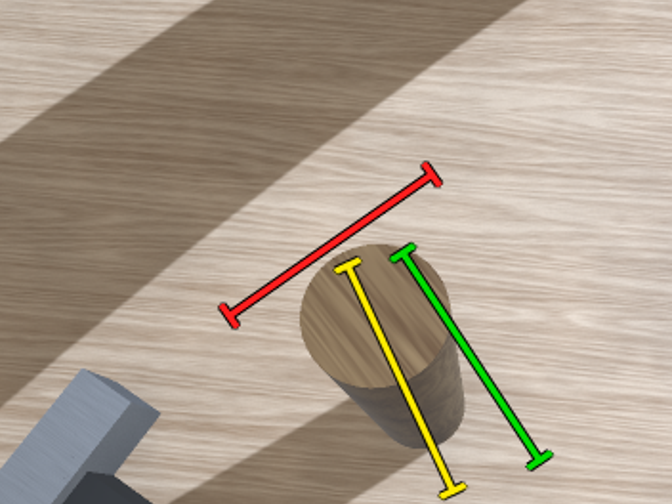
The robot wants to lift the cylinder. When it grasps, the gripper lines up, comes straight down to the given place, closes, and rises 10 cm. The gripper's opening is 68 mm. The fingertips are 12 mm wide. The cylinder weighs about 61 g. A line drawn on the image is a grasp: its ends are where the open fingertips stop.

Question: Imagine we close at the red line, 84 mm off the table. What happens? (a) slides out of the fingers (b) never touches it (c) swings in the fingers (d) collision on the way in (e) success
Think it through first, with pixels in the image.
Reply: Open fingertips: (229, 315) and (431, 174)
Way in: clear.
Between the pads: nothing. They close 11 mm to the side of it.
Answer: b
